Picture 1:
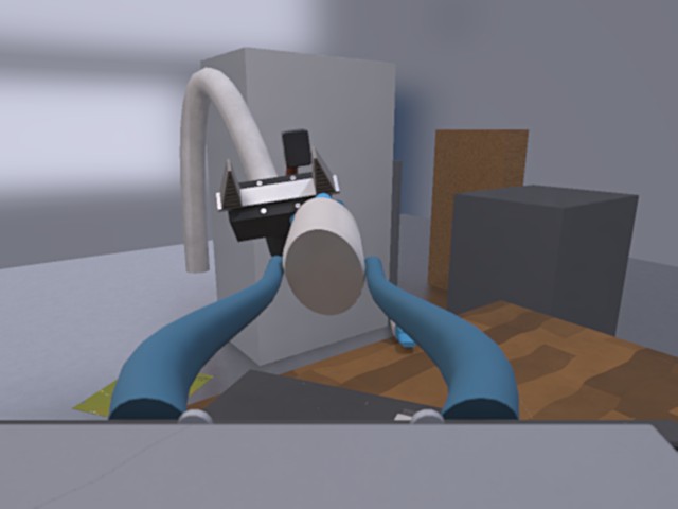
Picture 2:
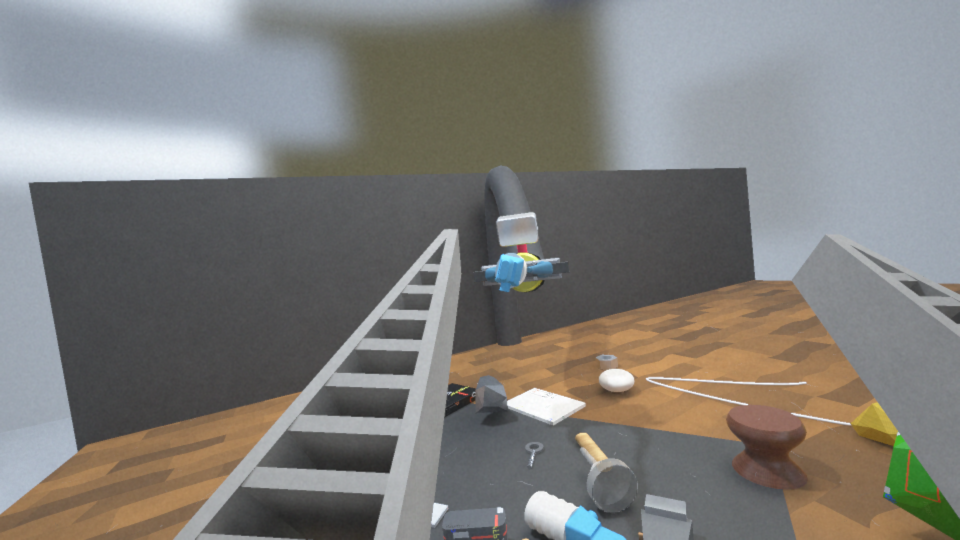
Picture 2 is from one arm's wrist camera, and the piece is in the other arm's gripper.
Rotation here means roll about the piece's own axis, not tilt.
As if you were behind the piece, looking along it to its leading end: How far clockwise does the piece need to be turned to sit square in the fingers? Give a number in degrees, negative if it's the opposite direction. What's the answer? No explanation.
+19

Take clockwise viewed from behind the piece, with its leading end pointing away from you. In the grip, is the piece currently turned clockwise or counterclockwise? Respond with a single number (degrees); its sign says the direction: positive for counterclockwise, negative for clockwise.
+19

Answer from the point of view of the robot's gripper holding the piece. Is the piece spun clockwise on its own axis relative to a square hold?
No

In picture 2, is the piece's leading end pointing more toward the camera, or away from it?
Toward
